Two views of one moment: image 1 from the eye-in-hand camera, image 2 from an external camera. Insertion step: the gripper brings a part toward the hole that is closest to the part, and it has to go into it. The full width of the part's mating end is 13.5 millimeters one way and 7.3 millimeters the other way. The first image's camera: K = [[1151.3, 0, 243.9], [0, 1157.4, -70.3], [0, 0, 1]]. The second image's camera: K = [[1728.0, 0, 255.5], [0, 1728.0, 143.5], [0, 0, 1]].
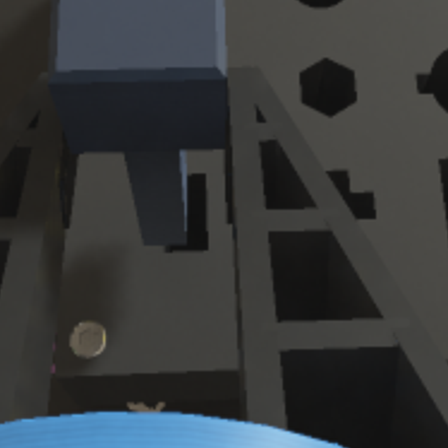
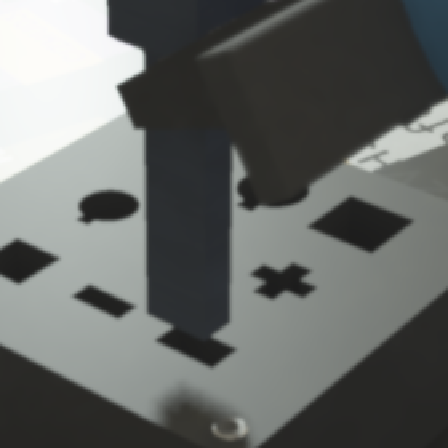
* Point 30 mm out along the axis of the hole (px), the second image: (196,205)
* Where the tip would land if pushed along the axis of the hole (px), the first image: (167,218)
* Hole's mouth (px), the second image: (195,344)
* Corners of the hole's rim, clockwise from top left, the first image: (163,175), (206,173), (208,250), (164,252)

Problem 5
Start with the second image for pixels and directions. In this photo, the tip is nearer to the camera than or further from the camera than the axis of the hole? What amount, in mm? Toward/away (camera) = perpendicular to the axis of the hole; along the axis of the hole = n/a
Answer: 3 mm nearer

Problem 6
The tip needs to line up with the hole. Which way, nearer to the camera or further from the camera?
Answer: Further
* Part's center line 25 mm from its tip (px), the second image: (188,201)

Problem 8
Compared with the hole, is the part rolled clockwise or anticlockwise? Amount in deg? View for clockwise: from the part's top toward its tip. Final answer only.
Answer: 0°
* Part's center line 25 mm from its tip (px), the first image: (159,159)
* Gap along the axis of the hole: 8 mm
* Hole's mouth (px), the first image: (185,212)

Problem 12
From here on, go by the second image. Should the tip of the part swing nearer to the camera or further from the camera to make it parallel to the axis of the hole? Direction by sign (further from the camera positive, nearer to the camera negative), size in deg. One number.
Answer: 0
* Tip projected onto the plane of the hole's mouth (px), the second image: (188,355)
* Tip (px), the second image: (188,320)
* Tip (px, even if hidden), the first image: (165,205)
